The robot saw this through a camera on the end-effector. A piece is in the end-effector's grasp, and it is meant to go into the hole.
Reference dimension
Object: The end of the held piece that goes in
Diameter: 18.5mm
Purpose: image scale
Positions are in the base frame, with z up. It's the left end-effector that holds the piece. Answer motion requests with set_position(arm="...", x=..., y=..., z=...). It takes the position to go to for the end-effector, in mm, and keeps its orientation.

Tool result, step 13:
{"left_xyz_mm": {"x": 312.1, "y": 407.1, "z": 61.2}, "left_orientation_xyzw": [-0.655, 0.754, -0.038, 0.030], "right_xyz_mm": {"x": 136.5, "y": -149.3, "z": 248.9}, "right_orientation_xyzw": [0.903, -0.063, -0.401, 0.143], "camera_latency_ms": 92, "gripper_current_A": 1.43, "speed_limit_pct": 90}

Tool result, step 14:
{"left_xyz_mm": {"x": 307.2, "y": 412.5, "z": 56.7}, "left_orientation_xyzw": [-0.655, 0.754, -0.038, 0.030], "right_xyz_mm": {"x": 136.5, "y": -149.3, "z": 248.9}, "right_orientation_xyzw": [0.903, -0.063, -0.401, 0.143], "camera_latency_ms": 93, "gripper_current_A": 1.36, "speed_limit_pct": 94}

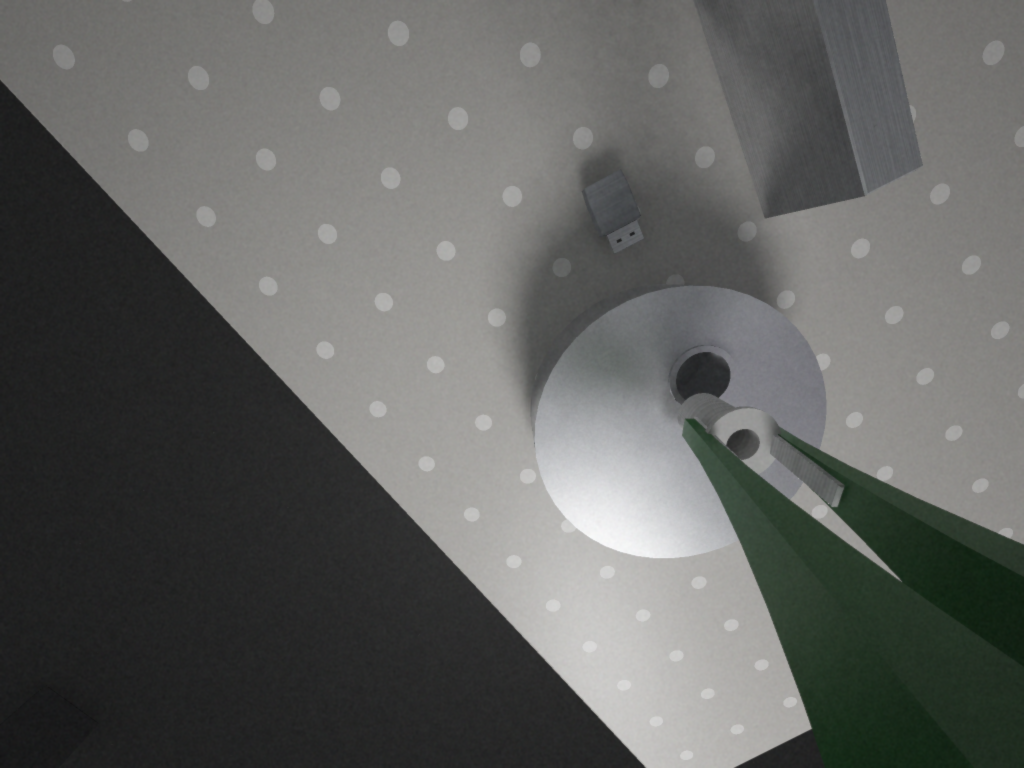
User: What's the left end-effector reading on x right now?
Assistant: 307.2
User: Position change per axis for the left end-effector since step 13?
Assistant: {"x": -4.9, "y": 5.4, "z": -4.5}
